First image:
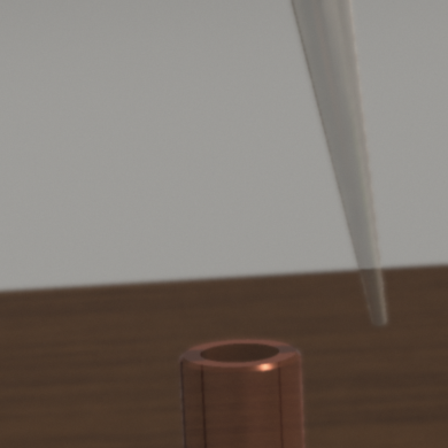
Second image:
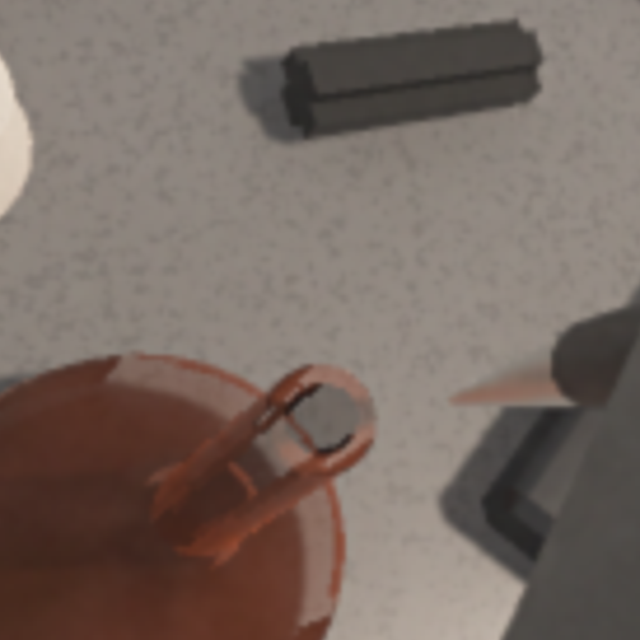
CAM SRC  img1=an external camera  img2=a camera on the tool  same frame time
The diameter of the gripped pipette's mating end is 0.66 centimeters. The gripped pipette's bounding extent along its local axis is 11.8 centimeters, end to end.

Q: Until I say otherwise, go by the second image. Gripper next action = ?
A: Swing the gripped pipette's back end 6 degrees right and 12 degrees up in the image, pivoting on its tip. Move the gripped pipette 12 mm left and 4 mm down in the image. Then push it straight in.

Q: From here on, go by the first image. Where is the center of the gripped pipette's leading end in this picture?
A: (379,323)

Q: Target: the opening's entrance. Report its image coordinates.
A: (239,352)

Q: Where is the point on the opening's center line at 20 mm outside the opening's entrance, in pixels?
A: (230,134)

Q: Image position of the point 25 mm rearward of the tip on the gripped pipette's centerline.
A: (332,64)

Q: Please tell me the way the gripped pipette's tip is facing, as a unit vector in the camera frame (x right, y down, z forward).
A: [0.23, 0.90, 0.38]

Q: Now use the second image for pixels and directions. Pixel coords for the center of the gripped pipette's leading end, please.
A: (454,398)

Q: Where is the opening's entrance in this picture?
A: (322,418)

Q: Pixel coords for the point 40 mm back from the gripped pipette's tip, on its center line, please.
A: (578,367)

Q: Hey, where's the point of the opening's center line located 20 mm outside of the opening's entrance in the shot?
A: (394,364)

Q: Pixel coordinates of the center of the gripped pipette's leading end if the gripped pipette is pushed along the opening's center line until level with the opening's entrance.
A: (447,403)

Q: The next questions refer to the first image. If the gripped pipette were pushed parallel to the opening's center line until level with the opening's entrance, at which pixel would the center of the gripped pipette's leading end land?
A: (380,343)
